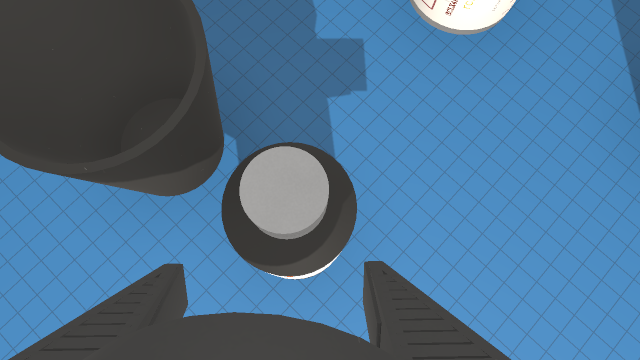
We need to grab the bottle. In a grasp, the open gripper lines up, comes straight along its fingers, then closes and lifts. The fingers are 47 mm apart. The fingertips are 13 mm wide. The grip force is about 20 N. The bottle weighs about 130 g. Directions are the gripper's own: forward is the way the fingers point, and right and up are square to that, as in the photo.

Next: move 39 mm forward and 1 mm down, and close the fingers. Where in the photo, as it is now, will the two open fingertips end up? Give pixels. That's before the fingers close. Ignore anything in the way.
[216, 220] and [352, 219]

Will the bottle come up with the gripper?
Yes

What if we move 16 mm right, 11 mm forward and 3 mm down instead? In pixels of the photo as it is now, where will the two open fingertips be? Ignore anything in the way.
[252, 269] and [413, 267]

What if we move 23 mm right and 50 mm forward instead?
[282, 205] and [409, 203]
